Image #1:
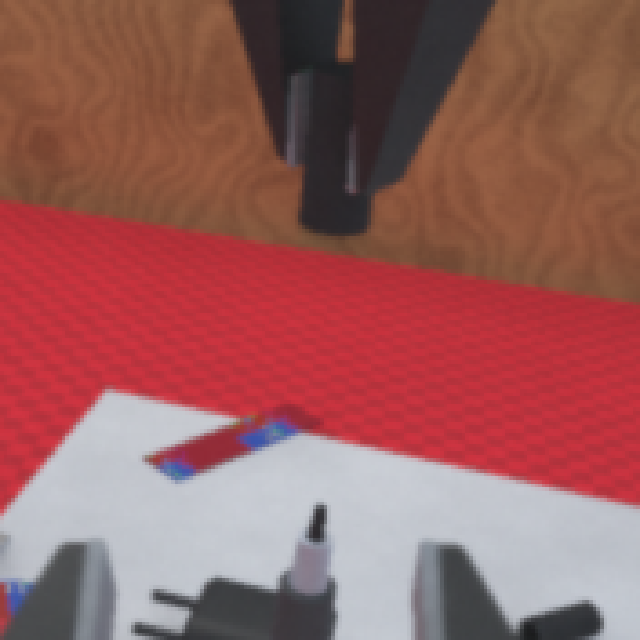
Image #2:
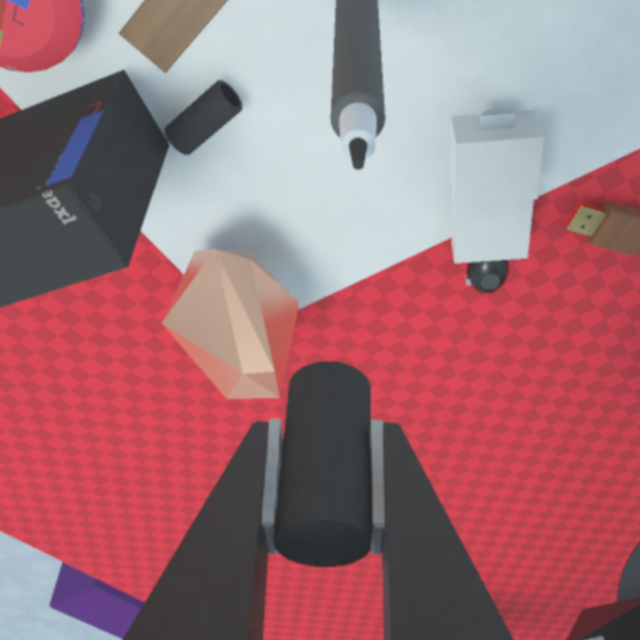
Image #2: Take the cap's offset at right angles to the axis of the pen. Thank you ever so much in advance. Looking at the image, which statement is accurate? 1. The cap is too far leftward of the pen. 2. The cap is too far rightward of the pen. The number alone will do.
1
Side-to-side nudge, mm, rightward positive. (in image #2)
5 mm
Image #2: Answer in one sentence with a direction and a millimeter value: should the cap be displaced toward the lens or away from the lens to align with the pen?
It should be displaced 4 mm toward the lens.
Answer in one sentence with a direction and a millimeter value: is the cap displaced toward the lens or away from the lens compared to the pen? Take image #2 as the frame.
It is displaced 4 mm away from the lens.
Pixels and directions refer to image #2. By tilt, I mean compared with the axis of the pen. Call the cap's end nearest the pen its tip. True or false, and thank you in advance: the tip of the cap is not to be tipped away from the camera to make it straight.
False
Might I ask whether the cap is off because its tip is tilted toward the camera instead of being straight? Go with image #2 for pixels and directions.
Yes
